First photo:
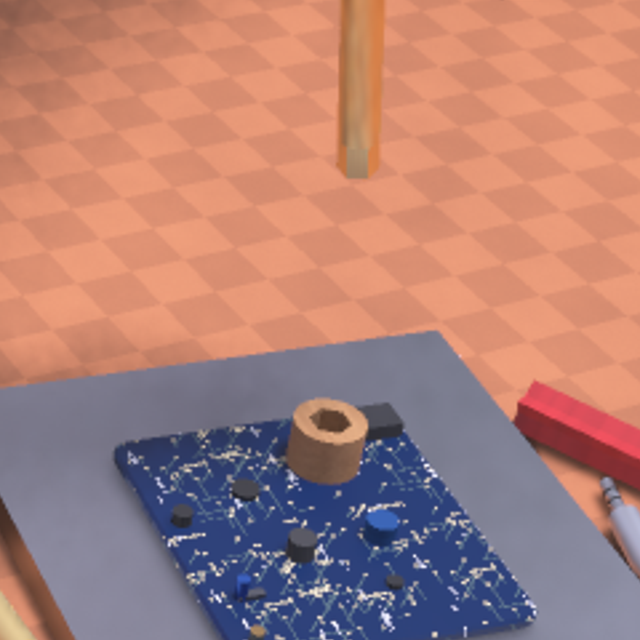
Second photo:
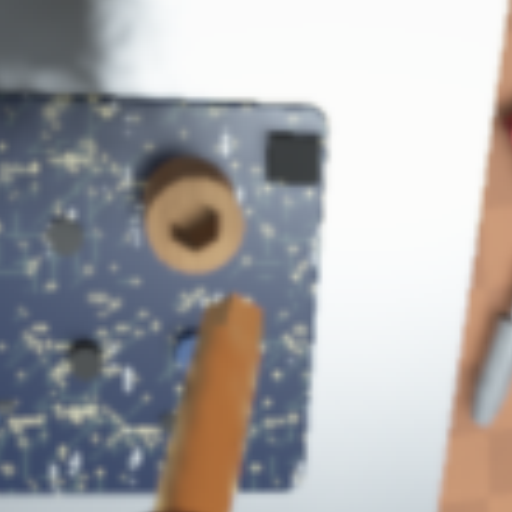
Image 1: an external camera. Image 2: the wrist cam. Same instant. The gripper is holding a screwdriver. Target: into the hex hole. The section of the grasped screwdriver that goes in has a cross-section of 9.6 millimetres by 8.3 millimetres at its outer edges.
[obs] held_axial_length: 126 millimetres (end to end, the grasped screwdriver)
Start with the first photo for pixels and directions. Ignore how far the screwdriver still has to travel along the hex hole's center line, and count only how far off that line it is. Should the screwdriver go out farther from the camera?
No
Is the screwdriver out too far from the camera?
Yes
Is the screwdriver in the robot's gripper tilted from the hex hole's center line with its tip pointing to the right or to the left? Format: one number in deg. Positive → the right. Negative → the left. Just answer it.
7
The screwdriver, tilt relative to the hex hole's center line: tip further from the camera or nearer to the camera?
further
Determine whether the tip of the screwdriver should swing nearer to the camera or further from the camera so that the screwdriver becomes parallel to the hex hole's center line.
nearer
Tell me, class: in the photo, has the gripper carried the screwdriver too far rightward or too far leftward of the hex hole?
It has carried it too far leftward.
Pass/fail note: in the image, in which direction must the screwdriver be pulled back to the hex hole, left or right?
Right
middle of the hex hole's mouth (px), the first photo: (330, 420)
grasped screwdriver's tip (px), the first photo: (357, 168)
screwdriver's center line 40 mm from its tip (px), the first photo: (362, 29)
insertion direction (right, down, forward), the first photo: [-0.07, 0.80, 0.60]
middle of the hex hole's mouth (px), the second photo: (195, 226)
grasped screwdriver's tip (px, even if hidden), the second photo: (234, 320)
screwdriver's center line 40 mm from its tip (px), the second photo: (199, 476)
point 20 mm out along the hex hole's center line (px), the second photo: (205, 267)
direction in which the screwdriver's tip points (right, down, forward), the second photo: [0.07, -0.66, 0.75]
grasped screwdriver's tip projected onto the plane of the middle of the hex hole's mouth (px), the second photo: (195, 173)
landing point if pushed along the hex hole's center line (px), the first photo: (312, 397)
